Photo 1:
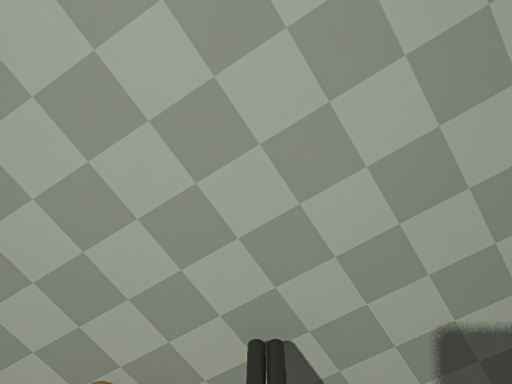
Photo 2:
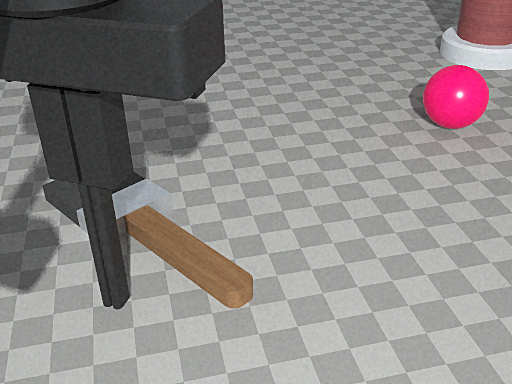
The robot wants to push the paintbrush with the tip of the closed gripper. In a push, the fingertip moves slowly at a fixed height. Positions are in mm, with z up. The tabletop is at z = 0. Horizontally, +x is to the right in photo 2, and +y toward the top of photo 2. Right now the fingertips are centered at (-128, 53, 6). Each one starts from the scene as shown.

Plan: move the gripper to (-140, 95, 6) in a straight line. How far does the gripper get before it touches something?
All the way

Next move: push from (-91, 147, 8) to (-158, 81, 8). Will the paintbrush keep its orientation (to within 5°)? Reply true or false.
false

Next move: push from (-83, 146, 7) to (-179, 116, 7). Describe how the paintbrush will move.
It slides, and turns clockwise by about 25° (seen from above).

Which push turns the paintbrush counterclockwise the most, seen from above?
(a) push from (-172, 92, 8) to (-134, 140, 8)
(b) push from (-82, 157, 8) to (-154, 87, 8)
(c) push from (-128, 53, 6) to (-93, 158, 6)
(c)

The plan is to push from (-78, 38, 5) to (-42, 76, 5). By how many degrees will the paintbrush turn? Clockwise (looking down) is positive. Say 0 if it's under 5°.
-18

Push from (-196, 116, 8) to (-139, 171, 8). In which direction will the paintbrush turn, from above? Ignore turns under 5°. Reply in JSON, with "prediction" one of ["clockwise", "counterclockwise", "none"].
{"prediction": "clockwise"}

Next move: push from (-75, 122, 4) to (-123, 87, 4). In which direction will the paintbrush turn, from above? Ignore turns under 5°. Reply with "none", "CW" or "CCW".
CW
